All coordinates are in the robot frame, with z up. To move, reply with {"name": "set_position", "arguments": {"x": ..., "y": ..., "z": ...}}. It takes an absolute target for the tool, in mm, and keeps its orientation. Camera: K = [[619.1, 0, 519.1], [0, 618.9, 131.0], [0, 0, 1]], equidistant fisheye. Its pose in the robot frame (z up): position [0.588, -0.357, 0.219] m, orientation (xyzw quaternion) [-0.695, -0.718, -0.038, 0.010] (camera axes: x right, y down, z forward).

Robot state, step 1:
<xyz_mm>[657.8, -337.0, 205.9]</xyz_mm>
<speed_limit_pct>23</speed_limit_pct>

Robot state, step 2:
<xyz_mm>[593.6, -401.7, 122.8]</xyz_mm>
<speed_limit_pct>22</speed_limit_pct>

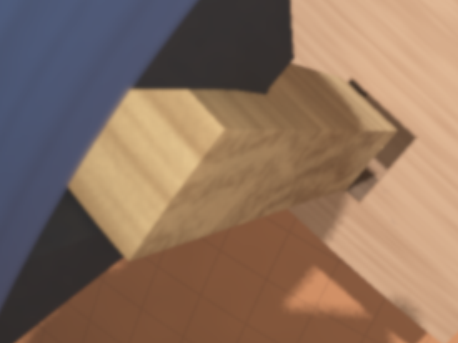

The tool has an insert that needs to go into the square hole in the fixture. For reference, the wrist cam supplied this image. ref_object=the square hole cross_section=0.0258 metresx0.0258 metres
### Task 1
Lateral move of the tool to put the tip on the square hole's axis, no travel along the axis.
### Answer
{"name": "set_position", "arguments": {"x": 595.9, "y": -399.1, "z": 122.8}}
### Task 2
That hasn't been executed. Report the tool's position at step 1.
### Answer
[657.8, -337.0, 205.9]
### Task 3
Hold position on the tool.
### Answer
{"name": "set_position", "arguments": {"x": 593.6, "y": -401.7, "z": 122.8}}
